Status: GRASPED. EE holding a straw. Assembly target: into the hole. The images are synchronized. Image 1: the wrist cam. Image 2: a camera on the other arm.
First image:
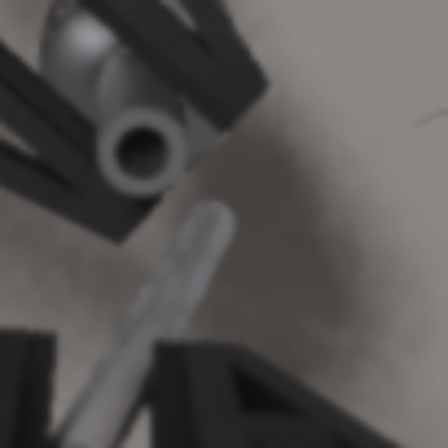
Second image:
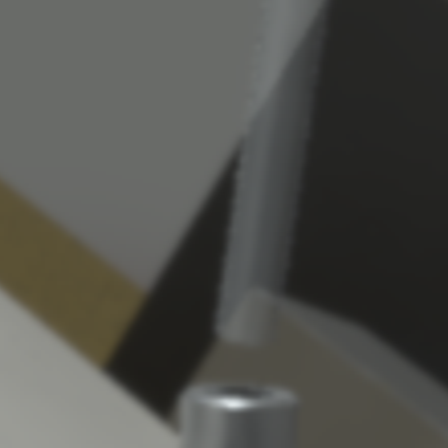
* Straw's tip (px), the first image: (210, 224)

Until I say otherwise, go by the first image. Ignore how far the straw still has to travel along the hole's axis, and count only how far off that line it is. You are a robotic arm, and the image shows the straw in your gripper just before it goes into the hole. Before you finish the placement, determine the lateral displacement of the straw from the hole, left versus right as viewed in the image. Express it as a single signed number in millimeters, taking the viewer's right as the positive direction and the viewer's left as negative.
+7 mm
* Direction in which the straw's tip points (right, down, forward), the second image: [-0.12, 0.92, 0.37]
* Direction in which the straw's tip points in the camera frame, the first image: [0.20, -0.26, 0.94]

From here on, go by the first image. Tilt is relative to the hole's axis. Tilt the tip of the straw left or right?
Left

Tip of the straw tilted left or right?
Right
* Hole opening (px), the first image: (142, 153)
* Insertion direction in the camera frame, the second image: [-0.04, 0.97, 0.24]
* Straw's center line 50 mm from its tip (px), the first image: (130, 367)

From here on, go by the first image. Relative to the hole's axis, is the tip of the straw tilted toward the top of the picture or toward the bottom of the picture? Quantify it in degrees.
Down, 1°

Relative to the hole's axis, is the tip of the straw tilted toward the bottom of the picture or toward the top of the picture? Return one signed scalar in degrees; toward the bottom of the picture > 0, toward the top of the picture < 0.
1
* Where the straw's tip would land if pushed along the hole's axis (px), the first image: (209, 216)
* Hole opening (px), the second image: (240, 392)
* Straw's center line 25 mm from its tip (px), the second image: (291, 28)
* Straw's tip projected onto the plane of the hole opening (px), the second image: (243, 375)
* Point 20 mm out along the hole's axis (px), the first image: (144, 202)

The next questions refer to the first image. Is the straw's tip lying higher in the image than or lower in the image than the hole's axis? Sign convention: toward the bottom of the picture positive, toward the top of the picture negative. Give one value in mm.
6

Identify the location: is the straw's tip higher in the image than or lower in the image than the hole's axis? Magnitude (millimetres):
Lower, 6 mm
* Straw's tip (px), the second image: (245, 336)
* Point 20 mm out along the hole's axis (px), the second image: (254, 133)

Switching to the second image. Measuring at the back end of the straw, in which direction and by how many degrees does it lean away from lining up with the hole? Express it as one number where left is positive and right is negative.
-5°
